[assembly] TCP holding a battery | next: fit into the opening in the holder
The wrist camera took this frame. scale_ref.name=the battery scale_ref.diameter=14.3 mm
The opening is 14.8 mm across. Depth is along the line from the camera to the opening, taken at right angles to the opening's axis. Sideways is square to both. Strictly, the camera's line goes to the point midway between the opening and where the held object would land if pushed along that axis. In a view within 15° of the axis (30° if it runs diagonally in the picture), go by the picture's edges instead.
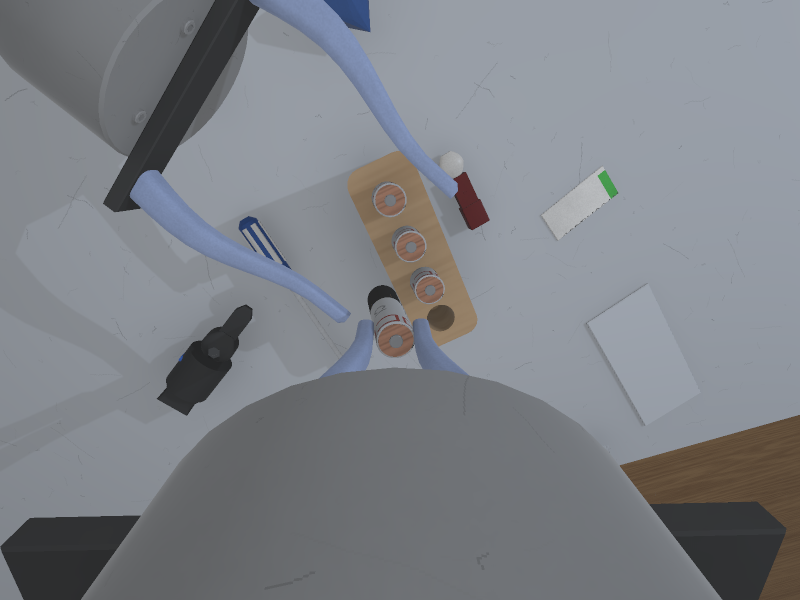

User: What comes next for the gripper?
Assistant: Move the battery 23.4 mm right and 25.3 mm farther from the camera. Then guide it straight in.
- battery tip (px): (382, 299)
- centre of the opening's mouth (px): (440, 318)
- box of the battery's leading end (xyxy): [367, 284, 397, 313]
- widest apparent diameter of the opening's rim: 28 px
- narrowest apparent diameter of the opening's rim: 26 px
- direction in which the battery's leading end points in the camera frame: [-0.13, -0.33, 0.94]
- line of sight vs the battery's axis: 18°
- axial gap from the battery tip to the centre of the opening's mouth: 11.4 mm
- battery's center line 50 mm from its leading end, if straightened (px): (390, 340)
